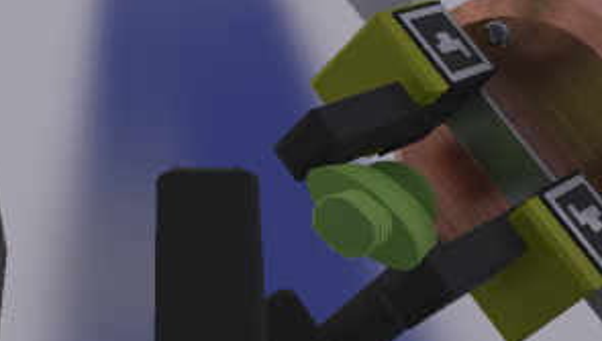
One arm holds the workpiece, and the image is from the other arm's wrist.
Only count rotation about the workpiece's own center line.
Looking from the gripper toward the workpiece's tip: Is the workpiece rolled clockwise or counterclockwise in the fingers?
Clockwise
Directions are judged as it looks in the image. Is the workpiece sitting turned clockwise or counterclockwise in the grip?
Counterclockwise
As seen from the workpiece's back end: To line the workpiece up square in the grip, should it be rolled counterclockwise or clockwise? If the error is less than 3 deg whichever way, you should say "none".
Counterclockwise
